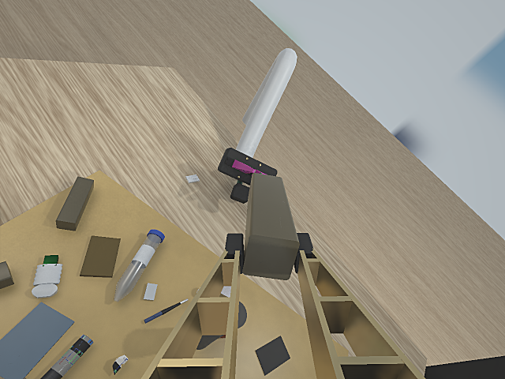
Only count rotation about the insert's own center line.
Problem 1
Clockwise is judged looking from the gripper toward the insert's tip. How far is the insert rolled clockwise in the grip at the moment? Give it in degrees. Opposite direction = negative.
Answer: 10
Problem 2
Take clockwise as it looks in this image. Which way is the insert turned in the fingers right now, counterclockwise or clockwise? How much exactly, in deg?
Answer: Clockwise, 10°
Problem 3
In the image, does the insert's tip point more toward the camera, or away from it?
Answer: Away
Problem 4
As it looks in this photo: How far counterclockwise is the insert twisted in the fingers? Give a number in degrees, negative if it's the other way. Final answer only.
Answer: -10
